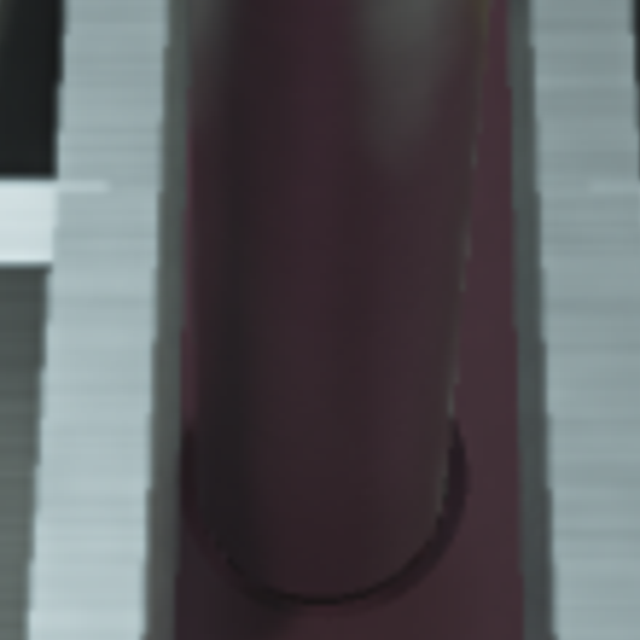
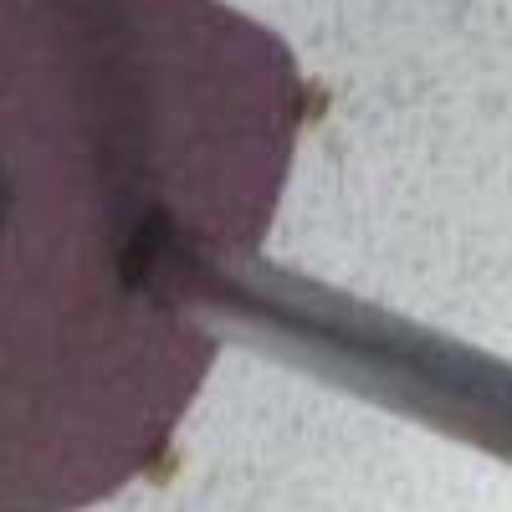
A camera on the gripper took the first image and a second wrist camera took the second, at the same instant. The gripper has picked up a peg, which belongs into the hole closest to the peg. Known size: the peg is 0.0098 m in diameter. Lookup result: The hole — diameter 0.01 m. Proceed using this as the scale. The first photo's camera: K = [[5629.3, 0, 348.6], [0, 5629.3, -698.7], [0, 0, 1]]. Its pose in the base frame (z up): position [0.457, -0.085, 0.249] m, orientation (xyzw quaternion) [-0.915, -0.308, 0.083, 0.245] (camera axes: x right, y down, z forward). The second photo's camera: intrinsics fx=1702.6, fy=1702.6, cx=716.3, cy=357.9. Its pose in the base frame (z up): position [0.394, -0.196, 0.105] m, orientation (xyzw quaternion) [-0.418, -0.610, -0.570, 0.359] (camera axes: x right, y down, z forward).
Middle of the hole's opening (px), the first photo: [323, 475]
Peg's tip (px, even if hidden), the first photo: [320, 487]
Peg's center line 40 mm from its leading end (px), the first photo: [337, 62]
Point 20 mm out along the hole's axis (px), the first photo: [321, 301]
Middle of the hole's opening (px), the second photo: [149, 249]
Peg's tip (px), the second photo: [163, 264]
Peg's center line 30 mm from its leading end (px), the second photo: [432, 379]
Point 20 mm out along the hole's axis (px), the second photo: [324, 326]
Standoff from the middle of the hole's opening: 2.4 mm
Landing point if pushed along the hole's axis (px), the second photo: [142, 254]
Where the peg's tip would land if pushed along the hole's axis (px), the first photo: [320, 506]
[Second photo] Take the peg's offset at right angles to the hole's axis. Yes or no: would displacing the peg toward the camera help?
No
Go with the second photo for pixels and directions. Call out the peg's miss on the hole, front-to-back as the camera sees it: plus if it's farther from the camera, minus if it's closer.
-1.0 mm
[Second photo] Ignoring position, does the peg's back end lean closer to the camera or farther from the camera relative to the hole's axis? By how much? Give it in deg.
Farther, 2°
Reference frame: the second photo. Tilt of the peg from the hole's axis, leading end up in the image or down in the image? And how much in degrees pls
Down, 1°
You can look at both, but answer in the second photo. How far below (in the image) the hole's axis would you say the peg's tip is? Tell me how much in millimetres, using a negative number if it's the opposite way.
0.8
